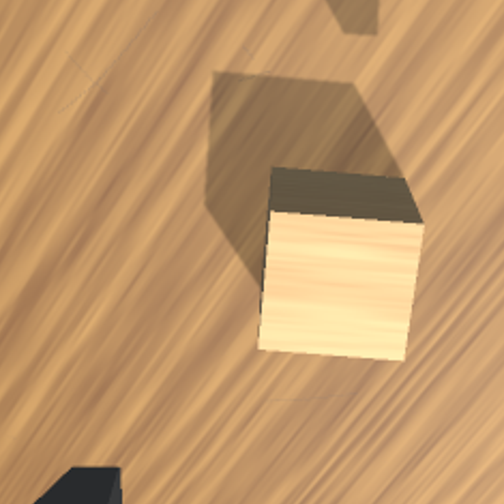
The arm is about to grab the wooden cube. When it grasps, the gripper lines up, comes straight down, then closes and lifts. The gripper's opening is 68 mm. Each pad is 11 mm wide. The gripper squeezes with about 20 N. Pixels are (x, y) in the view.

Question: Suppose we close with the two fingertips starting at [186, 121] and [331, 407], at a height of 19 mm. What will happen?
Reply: A finger catches its edge, and pushes it aside.
